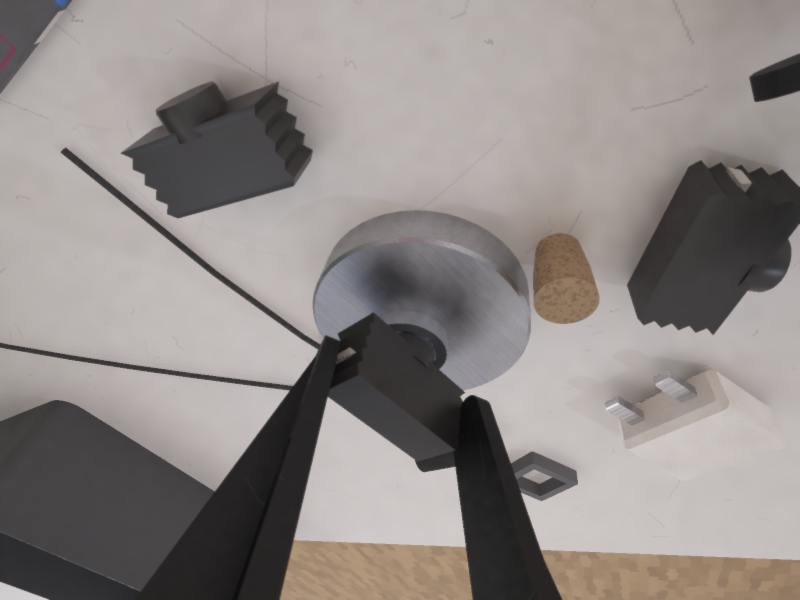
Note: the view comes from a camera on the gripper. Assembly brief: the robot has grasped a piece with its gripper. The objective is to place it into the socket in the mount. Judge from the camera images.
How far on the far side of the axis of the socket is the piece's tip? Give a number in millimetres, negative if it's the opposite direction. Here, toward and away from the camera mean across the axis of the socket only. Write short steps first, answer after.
Tip at (406, 350), socket at (406, 351)
Gap along the axis ≈ 0.3 mm
Pushed straight in, it lands at (406, 349)
Its miss has a component of 1.8 px closer to the camera
Scale that way ≈ 1.87 px/mm
Offset = 1.8 / 1.87 = 1.0 mm
So: -1.0
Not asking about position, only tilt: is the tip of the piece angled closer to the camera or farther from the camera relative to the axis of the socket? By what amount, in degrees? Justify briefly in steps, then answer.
If it were straight, the piece would be seen about 50° from end-on
It's seen about 49° from end-on
Its rear end leans 50 - 49 = 1° closer to the camera, so its tip points farther from the camera
So: 1° farther
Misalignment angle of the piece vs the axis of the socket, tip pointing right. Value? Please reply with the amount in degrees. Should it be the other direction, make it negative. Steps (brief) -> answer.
Tip at (406, 350)
20 mm back along its center line: (396, 398)
If it were straight, that would be at (396, 398)
The difference has a component of 1.0 px left
At about 3.19 px/mm, that's 1.0 / 3.19 = 0.3 mm
Its rear end leans asin(0.3 / 20) = 1° that way, so its tip points right
So: +1
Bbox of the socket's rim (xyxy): [378, 331, 435, 370]
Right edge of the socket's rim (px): (434, 357)
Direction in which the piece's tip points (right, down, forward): [0.17, -0.66, 0.73]
